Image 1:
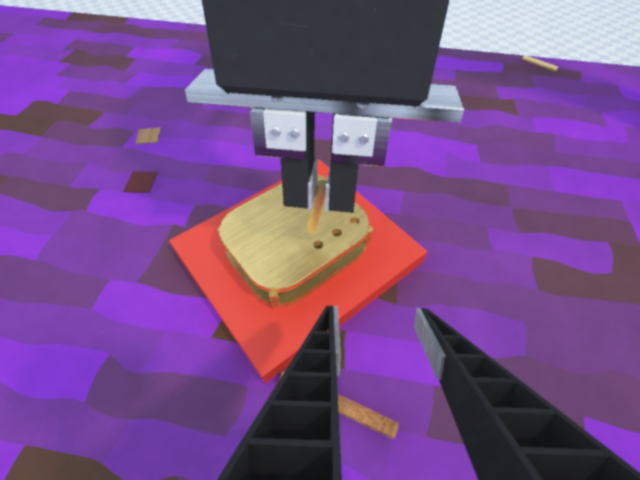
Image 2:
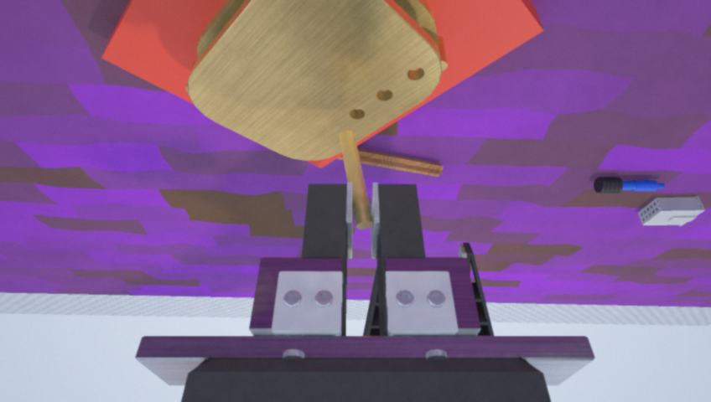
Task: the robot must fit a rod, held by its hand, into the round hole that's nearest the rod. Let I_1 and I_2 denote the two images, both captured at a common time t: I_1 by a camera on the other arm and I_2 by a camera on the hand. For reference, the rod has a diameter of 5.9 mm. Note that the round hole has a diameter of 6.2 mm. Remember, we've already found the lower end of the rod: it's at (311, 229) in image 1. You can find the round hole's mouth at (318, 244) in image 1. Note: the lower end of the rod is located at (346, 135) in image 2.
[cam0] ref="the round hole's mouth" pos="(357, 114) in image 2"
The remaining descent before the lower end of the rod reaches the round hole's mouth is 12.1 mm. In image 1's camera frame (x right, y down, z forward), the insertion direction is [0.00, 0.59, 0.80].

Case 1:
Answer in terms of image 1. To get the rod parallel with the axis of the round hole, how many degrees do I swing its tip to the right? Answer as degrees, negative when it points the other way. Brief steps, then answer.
Tip at (311, 229)
30 mm back along its center line: (320, 195)
If it were straight, that would be at (310, 193)
The difference has a component of 9.6 px to the right
At about 1.92 px/mm, that's 9.6 / 1.92 = 5.0 mm
Its rear end leans asin(5.0 / 30) = 10° that way, so its tip points to the left
=> 10

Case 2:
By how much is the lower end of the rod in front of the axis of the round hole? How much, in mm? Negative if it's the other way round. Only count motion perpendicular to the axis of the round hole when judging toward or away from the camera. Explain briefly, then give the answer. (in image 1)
Image 1: tip at (311, 229), round hole at (318, 244)
Image 2: tip at (346, 135), round hole at (357, 114)
Let g be the gap along the axis, d the offset away from image 1's camera, and s the offset to the right in image 1
s ≈ -3.7 mm
In image 1 it looks 8.9 mm out along the axis: 0.58 g + 0.81 d + 0.01 s = 8.9
In image 2 it looks 7.9 mm out along the axis: 0.75 g - 0.65 d - 0.1 s = 7.9
Solving: g = 12.1 mm, d = 2.4 mm
=> -2.4

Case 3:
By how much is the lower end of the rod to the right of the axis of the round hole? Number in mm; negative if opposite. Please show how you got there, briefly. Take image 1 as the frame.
Tip at (311, 229), round hole at (318, 244)
Gap along the axis ≈ 12.1 mm
Pushed straight in, it lands at (312, 241)
Its miss has a component of 6.1 px to the left
Scale that way ≈ 1.64 px/mm
Offset = 6.1 / 1.64 = 3.7 mm
=> -3.7

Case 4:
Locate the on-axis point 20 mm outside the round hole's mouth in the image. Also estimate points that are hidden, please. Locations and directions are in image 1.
(318, 224)

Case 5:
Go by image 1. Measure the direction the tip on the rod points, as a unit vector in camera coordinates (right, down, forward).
[-0.16, 0.57, 0.81]

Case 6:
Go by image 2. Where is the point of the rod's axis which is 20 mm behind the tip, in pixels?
(355, 179)

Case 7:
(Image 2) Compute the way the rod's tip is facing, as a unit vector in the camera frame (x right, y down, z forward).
[-0.17, -0.86, 0.49]

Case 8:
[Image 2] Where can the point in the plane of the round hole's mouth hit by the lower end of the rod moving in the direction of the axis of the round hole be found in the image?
(347, 111)

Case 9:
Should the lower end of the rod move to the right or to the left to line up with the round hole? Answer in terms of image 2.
right

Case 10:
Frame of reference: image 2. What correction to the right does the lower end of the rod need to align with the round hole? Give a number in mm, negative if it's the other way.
4.1
